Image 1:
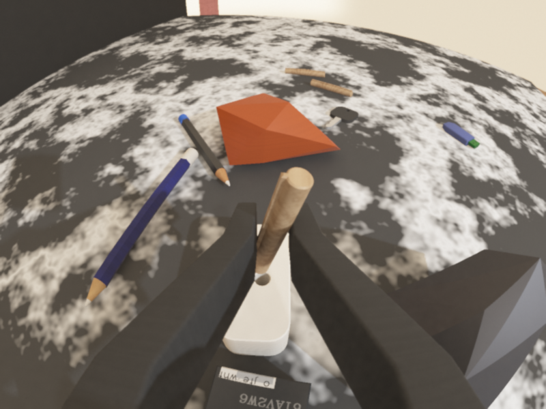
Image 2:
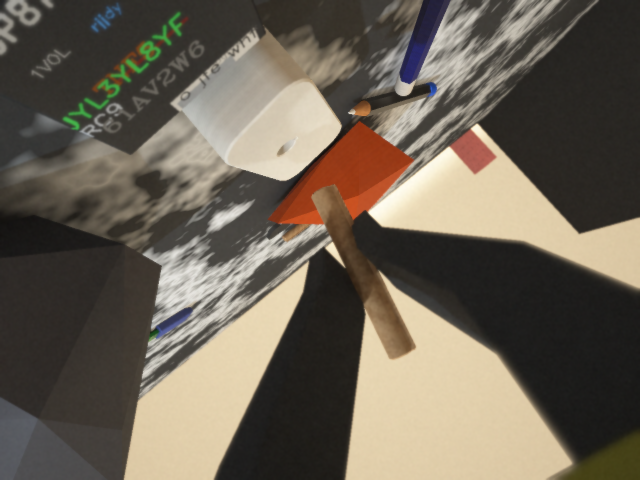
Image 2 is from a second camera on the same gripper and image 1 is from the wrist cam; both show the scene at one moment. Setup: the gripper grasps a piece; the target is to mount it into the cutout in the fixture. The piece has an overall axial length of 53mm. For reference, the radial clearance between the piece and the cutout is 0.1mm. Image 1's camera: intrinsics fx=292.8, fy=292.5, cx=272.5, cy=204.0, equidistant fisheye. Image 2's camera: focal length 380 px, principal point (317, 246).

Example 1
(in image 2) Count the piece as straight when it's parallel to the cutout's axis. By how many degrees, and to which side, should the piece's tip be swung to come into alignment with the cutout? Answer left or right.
14 degrees, left

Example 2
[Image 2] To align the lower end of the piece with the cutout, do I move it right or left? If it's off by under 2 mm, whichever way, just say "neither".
neither

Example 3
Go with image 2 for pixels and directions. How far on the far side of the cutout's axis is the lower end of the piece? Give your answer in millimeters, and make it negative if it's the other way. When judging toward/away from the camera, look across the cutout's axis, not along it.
-5.3

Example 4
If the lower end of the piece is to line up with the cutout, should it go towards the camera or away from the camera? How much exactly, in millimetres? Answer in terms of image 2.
5.3 mm away

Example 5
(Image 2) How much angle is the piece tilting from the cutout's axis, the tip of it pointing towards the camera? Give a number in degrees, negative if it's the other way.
-6
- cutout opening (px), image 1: (262, 278)
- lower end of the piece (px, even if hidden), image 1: (259, 266)
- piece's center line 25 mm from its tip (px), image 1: (274, 234)
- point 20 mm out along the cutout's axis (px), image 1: (260, 253)
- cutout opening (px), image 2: (286, 148)
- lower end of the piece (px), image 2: (321, 191)
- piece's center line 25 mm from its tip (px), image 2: (357, 265)
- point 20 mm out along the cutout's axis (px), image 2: (326, 194)
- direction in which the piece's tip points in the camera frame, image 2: [-0.42, -0.89, 0.16]
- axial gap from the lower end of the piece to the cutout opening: 19.2 mm
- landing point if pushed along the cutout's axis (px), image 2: (281, 144)
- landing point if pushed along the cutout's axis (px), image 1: (261, 288)
